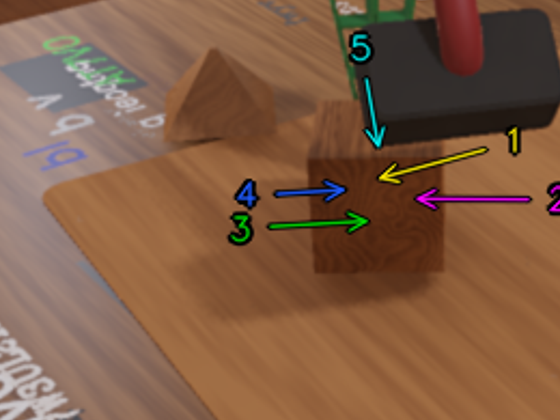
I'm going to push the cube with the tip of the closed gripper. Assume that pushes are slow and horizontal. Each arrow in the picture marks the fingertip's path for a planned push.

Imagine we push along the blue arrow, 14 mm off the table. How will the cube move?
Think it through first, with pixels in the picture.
The push goes from (276, 193) to (343, 190).
In the picture, it goes mostly right.
The center of mass is at (380, 184). Projected to the push's height, it's at (381, 210).
The push's line passes above the center of mass.
Pushing right, above the center of mass, turns it clockwise.
Answer: It slides, and turns clockwise by about 20° (seen from above).
